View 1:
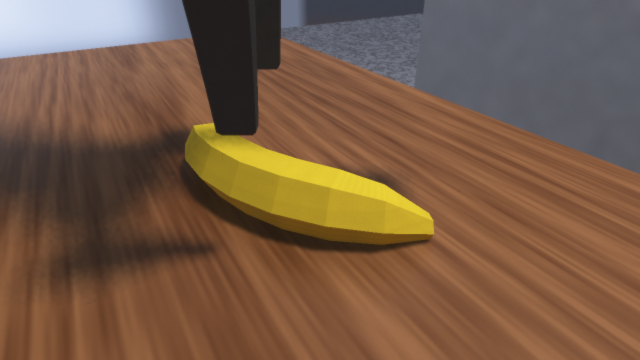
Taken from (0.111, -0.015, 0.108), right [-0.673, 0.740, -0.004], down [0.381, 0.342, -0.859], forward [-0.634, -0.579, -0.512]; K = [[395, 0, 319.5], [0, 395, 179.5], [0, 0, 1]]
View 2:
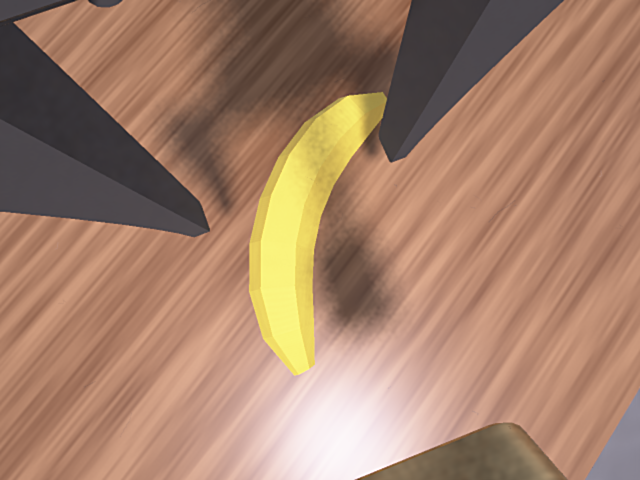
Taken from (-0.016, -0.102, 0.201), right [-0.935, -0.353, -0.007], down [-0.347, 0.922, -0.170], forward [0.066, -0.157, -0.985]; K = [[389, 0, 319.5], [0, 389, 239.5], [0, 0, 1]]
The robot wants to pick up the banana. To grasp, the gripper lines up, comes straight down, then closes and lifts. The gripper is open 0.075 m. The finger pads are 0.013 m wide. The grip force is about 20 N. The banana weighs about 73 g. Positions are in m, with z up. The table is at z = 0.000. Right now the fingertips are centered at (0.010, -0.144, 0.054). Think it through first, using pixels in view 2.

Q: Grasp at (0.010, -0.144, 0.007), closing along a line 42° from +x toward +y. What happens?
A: Open fingertips: (233, 238) and (369, 186)
Their height above the table: 0.007 m
Way in: clear.
The fingers overlap it by 0.020 m from their tips.
Width at the pads: 0.049 m
Once gripped, the pads press on it head-on.
Weight: about 73 g
Center of mass: (303, 211), 0.004 m horizontally from the middle of where it's gripped
The pads can hold that.
Answer: It's held firmly, and lifts cleanly.
